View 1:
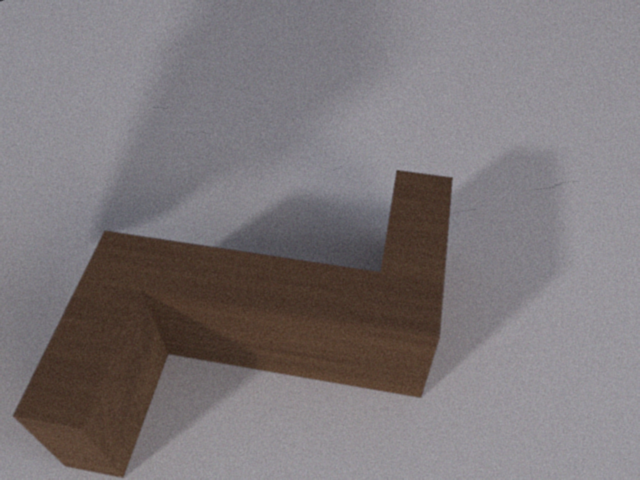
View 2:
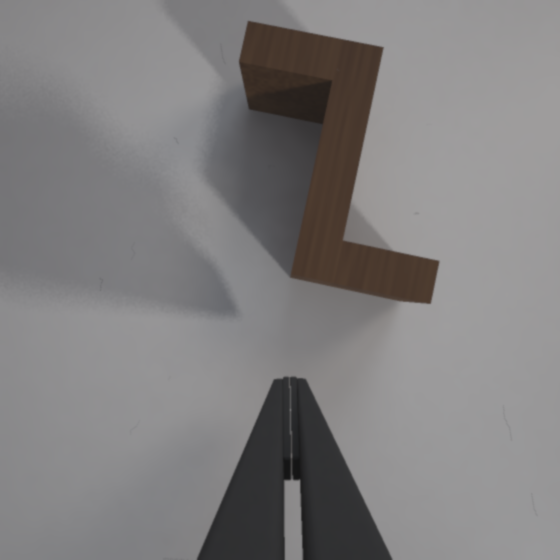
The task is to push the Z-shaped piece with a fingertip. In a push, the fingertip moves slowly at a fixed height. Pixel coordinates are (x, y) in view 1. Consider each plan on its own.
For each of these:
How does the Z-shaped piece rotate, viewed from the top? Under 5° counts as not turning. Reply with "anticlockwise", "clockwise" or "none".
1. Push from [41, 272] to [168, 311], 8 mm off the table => none
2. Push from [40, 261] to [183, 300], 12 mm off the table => none
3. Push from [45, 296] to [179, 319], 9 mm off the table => none
